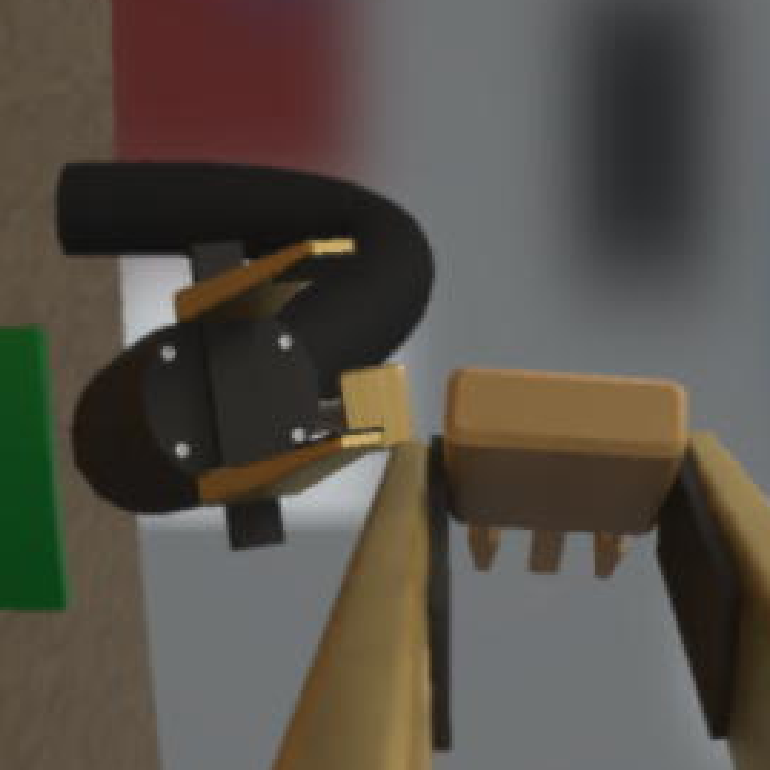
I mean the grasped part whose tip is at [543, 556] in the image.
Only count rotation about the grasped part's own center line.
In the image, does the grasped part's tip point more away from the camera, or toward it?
away
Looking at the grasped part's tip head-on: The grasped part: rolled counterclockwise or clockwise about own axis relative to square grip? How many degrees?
counterclockwise, 6°
